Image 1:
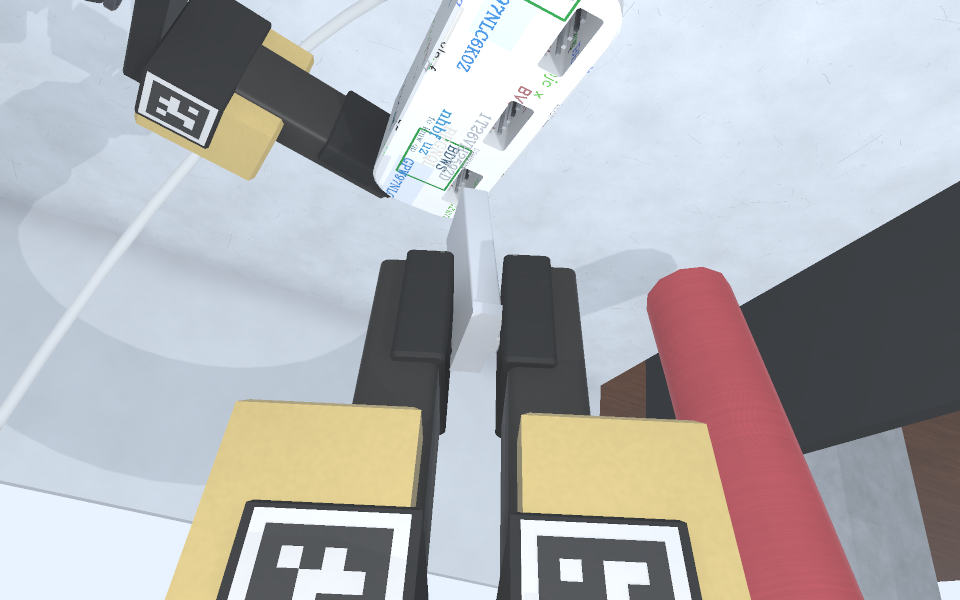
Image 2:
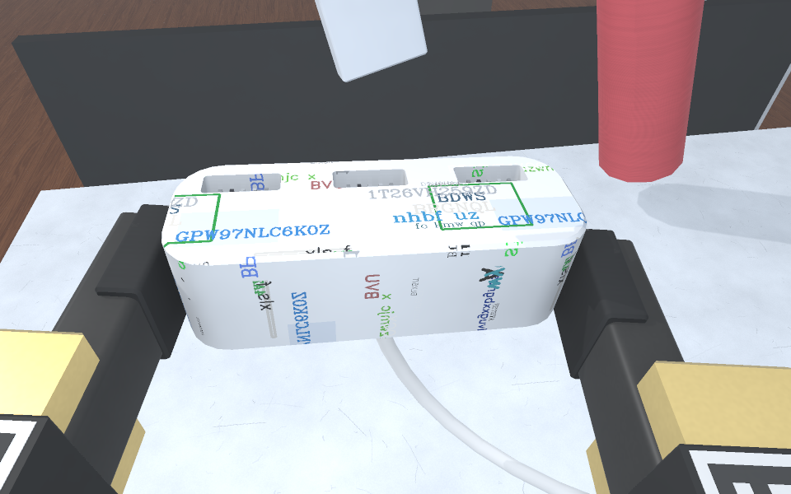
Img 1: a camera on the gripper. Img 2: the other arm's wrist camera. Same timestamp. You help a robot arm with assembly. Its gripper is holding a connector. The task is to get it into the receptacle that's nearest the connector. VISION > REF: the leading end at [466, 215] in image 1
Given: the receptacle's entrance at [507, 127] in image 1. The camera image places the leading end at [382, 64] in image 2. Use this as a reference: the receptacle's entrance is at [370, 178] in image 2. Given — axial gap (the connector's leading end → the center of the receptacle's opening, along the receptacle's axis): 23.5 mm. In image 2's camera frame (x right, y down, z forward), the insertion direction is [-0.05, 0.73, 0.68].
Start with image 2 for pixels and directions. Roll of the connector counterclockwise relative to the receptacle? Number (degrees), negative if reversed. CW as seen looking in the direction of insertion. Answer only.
10.3

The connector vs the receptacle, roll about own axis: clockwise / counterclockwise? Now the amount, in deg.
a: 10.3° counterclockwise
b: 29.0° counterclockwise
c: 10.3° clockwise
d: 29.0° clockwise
a

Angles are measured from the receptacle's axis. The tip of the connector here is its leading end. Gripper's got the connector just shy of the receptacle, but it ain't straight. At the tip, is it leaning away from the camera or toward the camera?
Toward

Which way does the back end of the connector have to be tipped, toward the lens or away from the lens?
Toward the lens

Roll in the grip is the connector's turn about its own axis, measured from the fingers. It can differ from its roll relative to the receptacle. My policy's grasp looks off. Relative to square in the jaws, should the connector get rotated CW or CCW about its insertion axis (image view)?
CCW

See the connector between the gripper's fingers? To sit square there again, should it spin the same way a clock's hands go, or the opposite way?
It should spin the opposite way to a clock's hands, by 13.3°.

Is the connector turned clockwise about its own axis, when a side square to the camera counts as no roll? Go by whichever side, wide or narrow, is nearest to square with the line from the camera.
no

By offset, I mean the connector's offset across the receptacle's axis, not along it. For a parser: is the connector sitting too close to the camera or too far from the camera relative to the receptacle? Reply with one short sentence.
It is too close to the camera.

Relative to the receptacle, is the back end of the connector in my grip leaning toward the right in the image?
No

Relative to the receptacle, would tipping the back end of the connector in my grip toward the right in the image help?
Yes

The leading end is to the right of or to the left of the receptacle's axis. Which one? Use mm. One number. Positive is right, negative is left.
1.4

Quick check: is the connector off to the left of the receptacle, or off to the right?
It's off to the right.
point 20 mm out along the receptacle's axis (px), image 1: [492, 206]
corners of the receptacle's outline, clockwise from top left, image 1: [511, 99], [535, 111], [503, 152], [481, 142]
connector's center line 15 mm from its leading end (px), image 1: [471, 277]
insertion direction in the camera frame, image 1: [0.16, -0.86, 0.49]
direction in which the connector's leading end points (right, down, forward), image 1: [-0.07, -0.75, 0.66]
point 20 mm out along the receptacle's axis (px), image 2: [372, 74]
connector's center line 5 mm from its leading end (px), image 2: [373, 30]
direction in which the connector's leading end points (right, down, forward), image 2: [0.24, 0.76, 0.60]
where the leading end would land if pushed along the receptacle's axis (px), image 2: [377, 192]
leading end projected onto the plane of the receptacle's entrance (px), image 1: [486, 121]

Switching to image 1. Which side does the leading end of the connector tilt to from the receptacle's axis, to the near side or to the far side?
far side

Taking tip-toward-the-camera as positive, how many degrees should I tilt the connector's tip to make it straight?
13.2 degrees

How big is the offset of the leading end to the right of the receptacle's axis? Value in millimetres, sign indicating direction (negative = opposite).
-4.4

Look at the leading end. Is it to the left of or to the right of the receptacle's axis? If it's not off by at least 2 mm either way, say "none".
left
